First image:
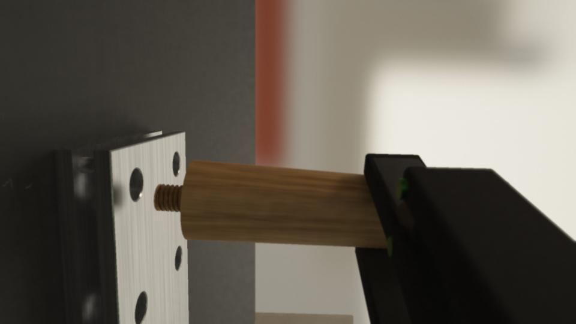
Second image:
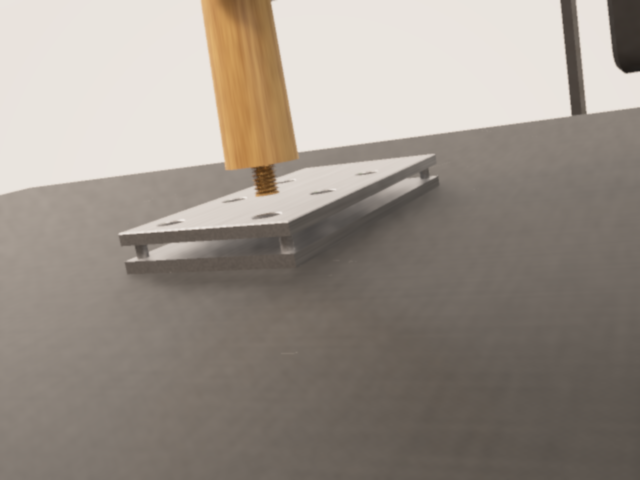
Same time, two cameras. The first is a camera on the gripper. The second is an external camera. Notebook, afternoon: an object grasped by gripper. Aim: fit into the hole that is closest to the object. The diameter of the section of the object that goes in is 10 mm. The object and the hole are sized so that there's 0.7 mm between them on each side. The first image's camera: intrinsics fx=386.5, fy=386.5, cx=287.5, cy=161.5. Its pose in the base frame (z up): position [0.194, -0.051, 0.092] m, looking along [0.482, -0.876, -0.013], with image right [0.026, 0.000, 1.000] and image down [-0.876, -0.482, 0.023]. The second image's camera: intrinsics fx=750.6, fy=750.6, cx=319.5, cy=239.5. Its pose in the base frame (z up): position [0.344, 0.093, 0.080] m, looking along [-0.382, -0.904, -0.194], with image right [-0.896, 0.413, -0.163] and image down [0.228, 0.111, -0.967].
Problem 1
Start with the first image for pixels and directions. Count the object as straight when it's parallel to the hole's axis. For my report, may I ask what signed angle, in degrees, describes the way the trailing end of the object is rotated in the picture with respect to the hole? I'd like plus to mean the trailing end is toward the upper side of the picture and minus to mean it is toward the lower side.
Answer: -2°
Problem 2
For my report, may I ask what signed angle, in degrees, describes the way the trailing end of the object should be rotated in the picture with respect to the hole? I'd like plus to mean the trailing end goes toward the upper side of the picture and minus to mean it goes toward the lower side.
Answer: +2°
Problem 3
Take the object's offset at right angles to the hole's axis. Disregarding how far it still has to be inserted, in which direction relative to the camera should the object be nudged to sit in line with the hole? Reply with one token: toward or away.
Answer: toward
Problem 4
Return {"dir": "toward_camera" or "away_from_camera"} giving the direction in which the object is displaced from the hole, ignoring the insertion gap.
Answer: {"dir": "away_from_camera"}
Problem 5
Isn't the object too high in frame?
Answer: No
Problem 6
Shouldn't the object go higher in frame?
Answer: Yes
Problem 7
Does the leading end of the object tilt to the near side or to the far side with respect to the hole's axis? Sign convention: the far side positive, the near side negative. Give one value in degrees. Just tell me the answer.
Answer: -1
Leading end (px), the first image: (158, 197)
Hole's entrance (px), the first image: (136, 184)
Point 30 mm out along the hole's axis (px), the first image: (221, 186)
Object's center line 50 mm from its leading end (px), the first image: (298, 206)
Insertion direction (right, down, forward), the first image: [-1.00, -0.02, 0.01]
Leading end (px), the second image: (267, 194)
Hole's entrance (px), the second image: (266, 215)
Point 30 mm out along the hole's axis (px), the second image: (251, 137)
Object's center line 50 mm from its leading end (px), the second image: (245, 62)
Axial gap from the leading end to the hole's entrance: 7.2 mm
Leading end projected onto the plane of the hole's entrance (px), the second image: (270, 213)
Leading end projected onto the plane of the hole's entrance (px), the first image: (137, 196)
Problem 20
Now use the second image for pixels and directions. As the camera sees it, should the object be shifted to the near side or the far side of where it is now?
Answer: the near side
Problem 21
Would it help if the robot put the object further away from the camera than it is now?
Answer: No
